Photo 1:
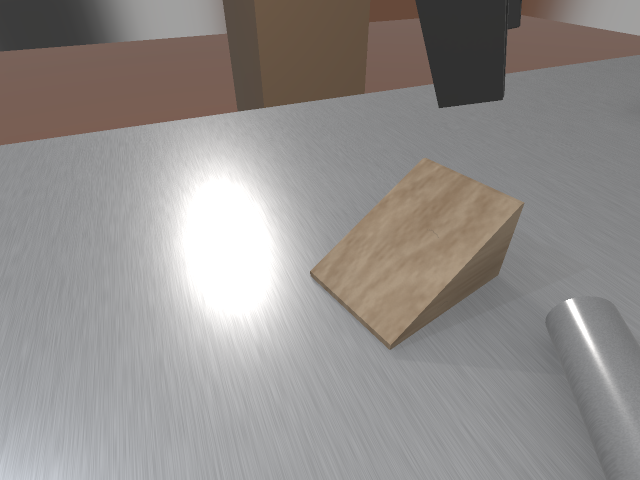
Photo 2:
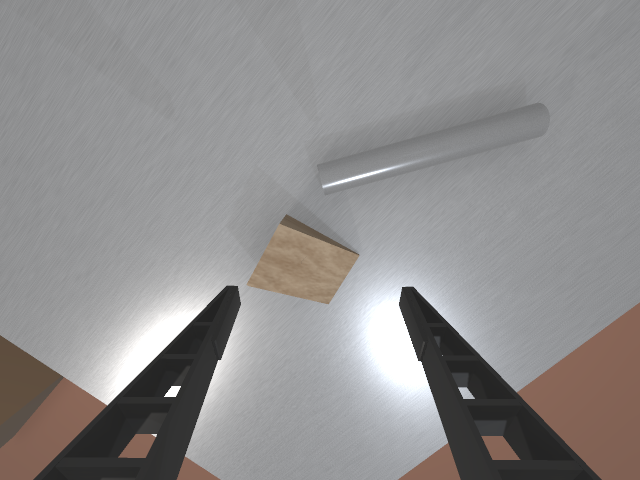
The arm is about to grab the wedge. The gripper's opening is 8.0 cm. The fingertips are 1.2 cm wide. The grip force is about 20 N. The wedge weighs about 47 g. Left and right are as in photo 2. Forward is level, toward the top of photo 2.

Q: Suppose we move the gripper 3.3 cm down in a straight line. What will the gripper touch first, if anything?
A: Nothing
